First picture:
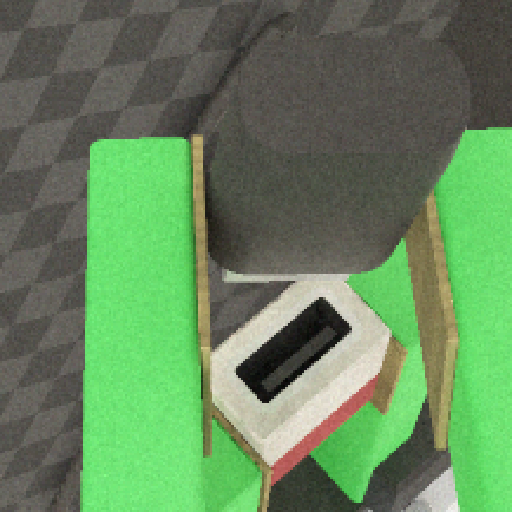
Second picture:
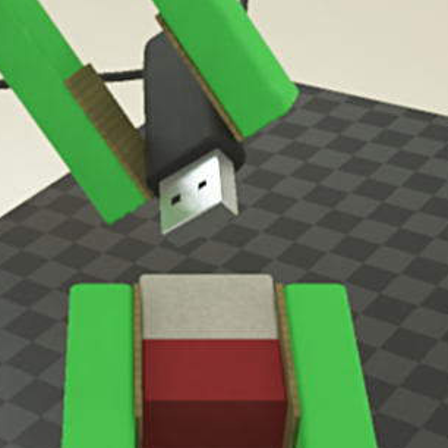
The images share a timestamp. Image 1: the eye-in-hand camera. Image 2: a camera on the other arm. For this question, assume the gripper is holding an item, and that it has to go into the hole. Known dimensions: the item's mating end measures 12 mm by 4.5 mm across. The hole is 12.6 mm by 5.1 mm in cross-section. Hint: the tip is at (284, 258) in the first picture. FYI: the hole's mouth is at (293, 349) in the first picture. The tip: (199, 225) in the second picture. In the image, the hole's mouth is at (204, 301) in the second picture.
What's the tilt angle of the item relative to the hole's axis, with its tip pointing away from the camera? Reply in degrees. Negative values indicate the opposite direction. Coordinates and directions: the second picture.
+7
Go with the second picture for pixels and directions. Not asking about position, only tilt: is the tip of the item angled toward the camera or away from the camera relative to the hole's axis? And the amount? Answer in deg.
Away, 7°
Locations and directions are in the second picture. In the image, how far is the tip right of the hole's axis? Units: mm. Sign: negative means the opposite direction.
+0.1
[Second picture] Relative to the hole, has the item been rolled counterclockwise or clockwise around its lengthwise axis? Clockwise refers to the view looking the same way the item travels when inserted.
Clockwise
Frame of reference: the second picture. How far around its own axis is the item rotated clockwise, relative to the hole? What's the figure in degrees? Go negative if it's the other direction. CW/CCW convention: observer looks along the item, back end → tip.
+39
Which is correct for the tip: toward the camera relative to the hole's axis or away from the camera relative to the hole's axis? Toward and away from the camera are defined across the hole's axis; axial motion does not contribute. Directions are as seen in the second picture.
Away
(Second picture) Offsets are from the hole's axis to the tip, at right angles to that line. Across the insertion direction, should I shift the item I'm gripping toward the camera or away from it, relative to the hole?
I should shift it toward the camera.
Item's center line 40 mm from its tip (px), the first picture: (341, 126)
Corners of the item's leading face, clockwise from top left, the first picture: (221, 236), (346, 235), (348, 281), (222, 282)
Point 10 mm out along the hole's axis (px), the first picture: (298, 320)
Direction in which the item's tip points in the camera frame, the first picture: [-0.08, 0.32, 0.94]
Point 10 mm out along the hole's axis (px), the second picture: (201, 255)
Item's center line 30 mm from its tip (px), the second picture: (190, 100)
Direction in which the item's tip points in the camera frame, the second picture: [0.01, 0.76, -0.65]
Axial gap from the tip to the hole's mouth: 20.9 mm
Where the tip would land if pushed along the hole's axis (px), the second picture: (205, 316)
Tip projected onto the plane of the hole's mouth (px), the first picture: (276, 326)
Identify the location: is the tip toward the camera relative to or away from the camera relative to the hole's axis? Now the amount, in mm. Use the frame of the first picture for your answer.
Away, 2.3 mm
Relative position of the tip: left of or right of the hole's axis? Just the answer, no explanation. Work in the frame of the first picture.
Left
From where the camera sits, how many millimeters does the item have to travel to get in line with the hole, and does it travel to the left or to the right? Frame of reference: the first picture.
2.1 mm, to the right
